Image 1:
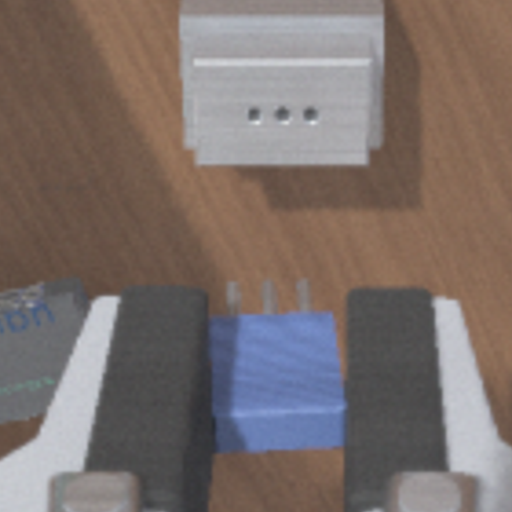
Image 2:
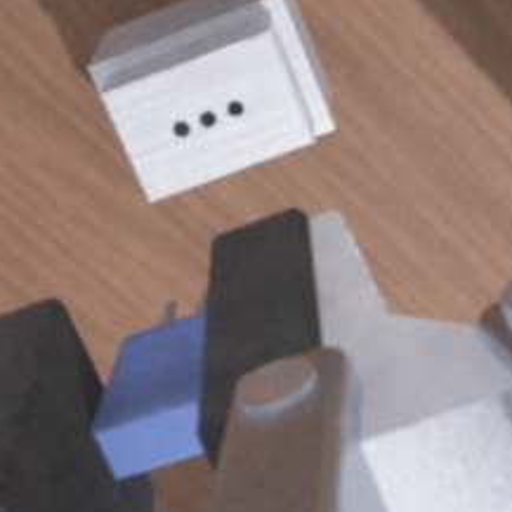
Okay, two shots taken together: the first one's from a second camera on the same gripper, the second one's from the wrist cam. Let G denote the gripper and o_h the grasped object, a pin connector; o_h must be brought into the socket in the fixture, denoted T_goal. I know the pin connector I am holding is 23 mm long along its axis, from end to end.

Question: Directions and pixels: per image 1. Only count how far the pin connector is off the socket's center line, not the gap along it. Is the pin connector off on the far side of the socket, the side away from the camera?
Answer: No

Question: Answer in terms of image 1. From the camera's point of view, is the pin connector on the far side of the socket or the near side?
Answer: The near side

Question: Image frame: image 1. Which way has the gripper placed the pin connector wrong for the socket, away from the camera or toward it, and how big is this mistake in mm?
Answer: Toward the camera, 3.3 mm.

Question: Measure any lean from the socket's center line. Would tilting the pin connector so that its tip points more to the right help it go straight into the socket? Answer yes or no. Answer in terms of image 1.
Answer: yes

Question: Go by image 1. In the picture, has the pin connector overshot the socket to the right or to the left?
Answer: It has overshot to the left.

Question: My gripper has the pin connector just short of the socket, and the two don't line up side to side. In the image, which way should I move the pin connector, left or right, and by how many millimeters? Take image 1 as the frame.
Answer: Right, 1.2 mm

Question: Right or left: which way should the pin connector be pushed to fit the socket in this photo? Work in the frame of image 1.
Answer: It should be pushed to the right.
